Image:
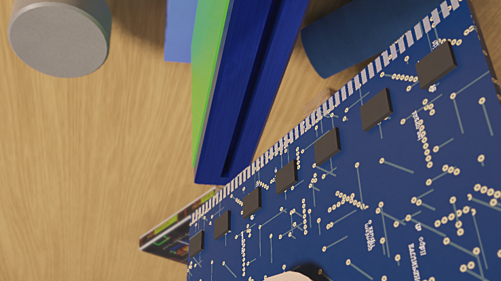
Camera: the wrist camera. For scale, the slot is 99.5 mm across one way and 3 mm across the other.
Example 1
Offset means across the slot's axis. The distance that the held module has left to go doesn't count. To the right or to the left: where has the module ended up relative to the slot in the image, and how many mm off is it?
To the right, 7 mm

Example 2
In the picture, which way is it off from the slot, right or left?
right

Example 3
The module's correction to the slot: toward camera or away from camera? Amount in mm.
Toward camera, 3 mm.

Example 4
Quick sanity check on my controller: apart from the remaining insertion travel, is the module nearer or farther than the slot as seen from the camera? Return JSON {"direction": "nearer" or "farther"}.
{"direction": "farther"}

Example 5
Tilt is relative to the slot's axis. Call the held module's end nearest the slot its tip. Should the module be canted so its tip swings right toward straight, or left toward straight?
Left

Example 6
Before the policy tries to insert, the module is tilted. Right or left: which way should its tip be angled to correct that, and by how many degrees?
Left, 3 degrees

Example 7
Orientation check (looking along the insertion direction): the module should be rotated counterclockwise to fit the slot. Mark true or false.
True

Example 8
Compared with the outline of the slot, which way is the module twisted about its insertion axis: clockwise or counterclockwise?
It's twisted clockwise.
